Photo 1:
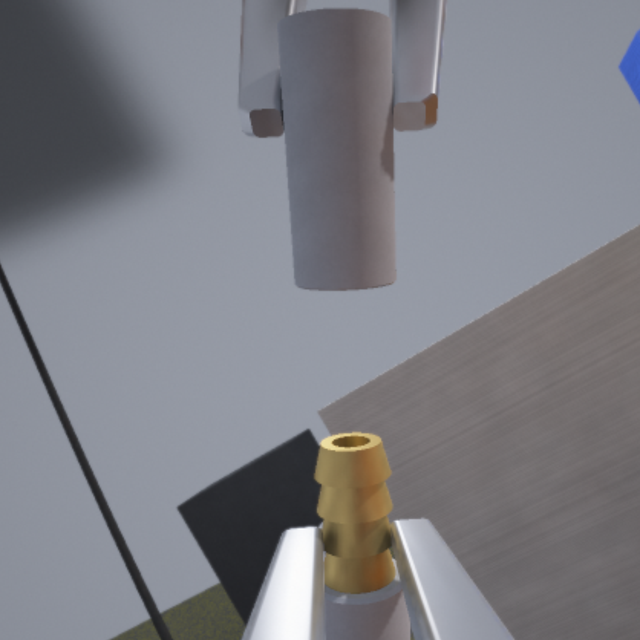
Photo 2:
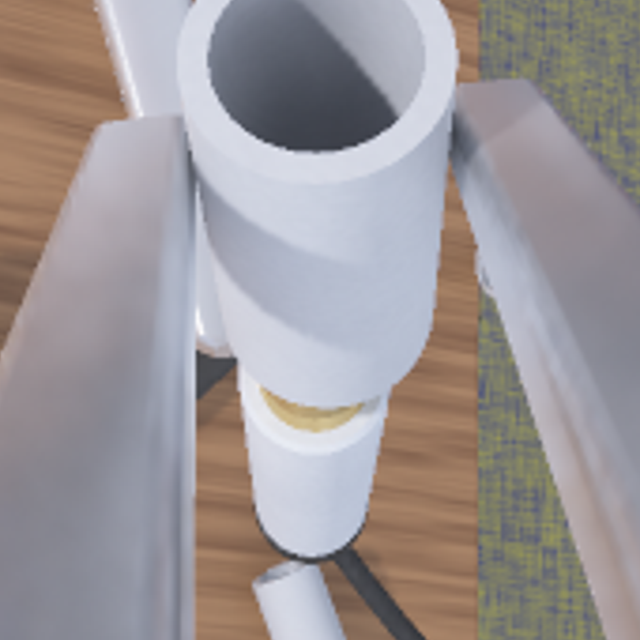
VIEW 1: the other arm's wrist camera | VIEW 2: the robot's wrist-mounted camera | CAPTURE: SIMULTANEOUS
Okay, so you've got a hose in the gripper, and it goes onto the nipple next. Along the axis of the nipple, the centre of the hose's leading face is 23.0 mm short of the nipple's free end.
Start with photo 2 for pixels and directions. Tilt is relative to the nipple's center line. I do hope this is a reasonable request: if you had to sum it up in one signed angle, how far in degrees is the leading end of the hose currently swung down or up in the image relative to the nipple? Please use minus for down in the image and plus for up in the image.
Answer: -5°
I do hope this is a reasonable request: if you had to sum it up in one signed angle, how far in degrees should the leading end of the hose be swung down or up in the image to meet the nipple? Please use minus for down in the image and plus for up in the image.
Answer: +5°
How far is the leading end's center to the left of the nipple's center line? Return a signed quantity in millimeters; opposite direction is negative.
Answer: -0.5
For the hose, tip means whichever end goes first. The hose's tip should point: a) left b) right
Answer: a
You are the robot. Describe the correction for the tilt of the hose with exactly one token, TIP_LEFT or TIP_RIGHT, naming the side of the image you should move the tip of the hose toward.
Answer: TIP_LEFT
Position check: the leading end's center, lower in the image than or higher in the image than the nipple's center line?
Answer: lower
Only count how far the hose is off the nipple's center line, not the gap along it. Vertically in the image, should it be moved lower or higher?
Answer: Higher
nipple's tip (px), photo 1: [350, 441]
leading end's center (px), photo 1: [345, 283]
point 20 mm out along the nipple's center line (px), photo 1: [343, 306]
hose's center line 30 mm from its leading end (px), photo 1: [336, 63]
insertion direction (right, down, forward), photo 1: [0.05, 0.98, 0.20]
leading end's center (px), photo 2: [327, 301]
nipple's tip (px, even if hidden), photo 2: [317, 307]
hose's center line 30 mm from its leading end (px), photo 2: [318, 96]
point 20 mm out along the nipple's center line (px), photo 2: [319, 230]
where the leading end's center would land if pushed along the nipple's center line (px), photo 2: [323, 381]
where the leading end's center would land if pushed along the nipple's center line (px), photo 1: [354, 429]
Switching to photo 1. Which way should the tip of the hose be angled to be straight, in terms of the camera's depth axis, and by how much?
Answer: Toward the camera, 6°
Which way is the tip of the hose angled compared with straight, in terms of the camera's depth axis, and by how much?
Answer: Away from the camera, 6°
